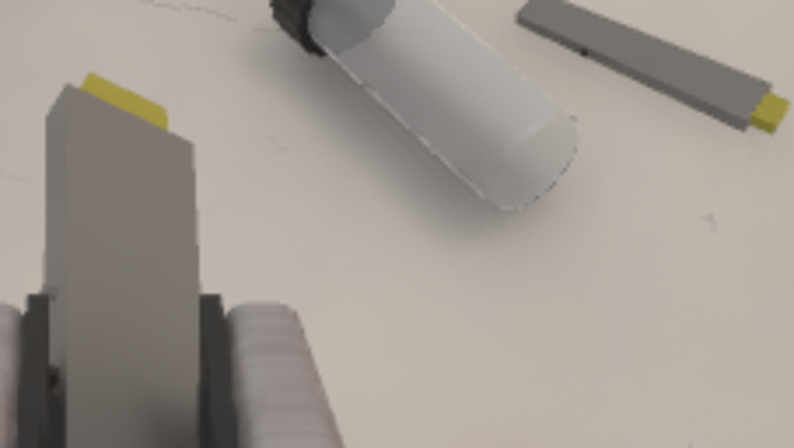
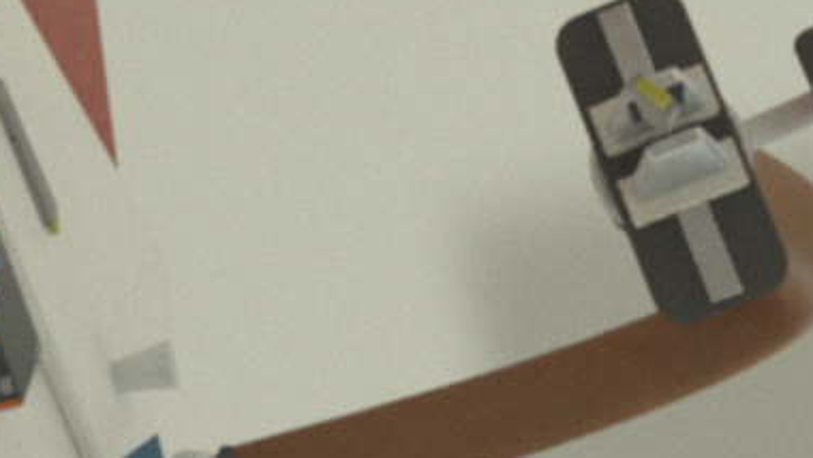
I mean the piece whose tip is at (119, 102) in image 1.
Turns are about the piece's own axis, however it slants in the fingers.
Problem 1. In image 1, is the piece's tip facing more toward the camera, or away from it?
Away
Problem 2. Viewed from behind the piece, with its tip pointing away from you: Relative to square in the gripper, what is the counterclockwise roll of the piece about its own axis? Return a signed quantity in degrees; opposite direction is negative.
-29
